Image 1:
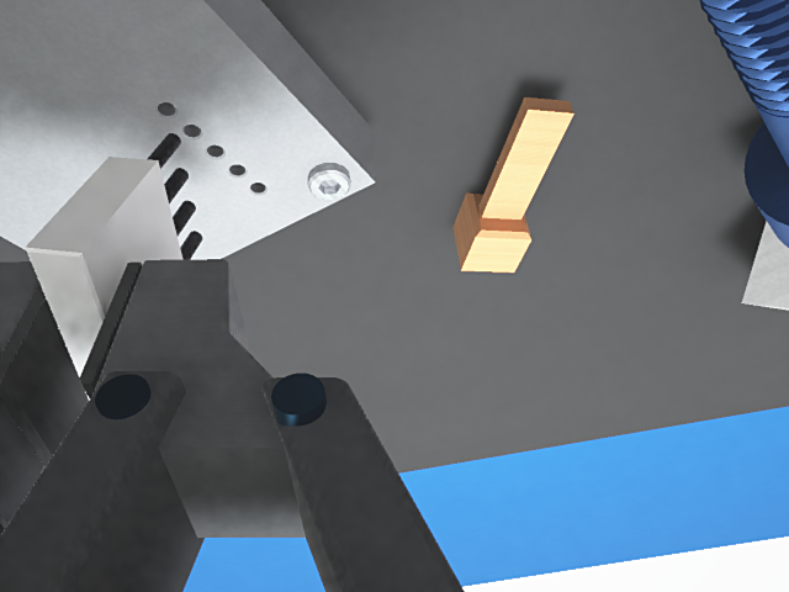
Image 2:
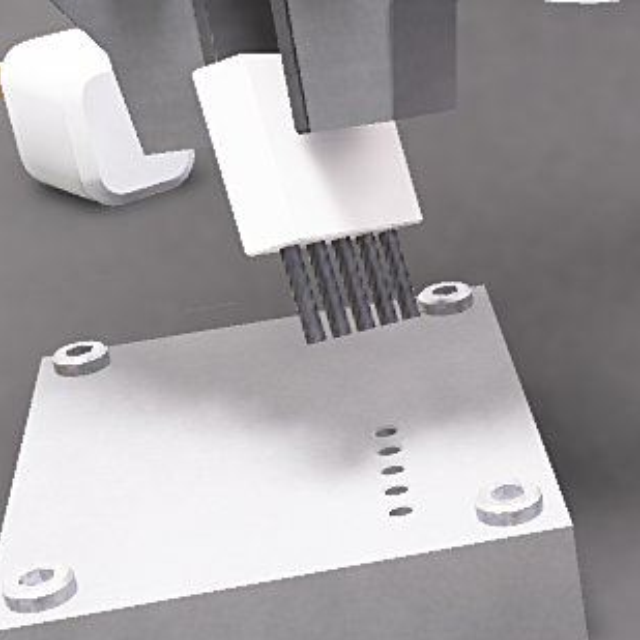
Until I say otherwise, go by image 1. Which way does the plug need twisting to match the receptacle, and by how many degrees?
Counterclockwise, 29°
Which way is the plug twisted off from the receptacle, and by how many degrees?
Clockwise, 29°
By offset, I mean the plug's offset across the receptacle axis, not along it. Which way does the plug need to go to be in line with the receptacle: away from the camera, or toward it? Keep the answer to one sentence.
It needs to go away from the camera.
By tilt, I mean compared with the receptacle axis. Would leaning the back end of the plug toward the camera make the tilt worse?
Yes
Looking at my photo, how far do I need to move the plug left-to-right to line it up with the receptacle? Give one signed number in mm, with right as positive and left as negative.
+3.2 mm
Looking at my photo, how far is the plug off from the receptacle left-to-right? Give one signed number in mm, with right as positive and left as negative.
-3.2 mm
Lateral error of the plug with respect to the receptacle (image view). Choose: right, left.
Left
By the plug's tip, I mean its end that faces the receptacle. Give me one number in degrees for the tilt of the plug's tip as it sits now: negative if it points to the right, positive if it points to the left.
-19°
